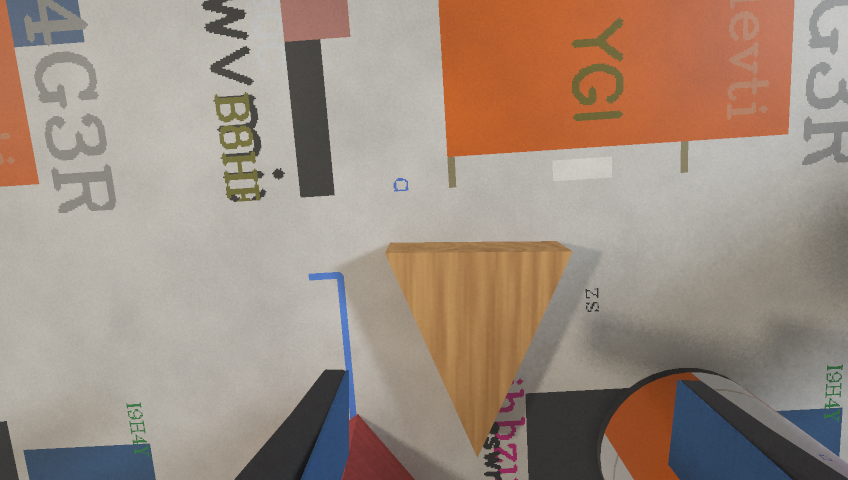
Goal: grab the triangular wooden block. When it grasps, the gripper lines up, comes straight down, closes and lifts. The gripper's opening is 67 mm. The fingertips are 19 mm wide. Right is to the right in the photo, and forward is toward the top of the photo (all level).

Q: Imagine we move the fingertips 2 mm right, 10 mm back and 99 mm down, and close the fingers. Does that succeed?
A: Yes.

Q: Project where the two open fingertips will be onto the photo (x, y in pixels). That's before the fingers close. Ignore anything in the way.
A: (394, 315) and (559, 320)

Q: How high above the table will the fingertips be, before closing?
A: 9 mm
